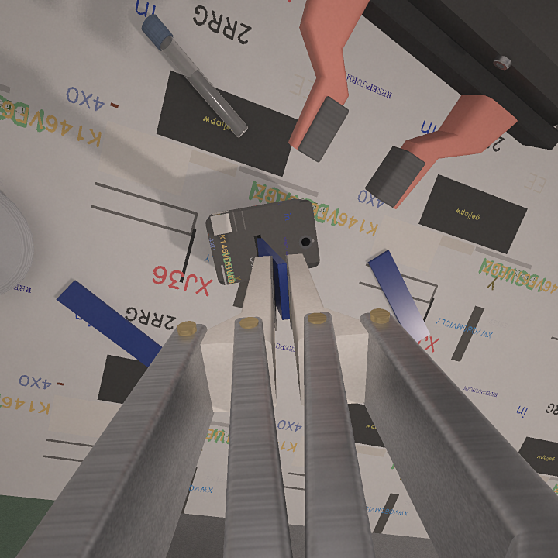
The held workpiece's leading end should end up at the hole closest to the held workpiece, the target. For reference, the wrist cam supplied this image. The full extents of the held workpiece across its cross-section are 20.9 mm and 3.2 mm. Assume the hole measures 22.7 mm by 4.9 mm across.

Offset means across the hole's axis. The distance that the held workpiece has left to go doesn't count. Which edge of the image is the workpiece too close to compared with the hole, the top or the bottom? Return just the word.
top

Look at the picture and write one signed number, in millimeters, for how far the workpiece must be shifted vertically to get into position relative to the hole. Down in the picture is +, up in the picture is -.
+1.7 mm

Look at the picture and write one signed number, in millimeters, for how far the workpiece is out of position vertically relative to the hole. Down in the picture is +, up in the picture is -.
-1.7 mm

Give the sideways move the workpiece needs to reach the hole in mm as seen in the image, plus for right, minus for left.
+1.7 mm

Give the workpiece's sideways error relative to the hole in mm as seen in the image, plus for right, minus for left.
-1.7 mm

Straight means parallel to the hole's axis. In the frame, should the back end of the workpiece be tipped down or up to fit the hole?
down

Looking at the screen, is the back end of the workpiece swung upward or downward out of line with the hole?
upward

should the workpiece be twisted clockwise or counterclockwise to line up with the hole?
counterclockwise

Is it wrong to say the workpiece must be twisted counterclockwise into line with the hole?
No

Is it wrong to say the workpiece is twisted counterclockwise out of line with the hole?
Yes
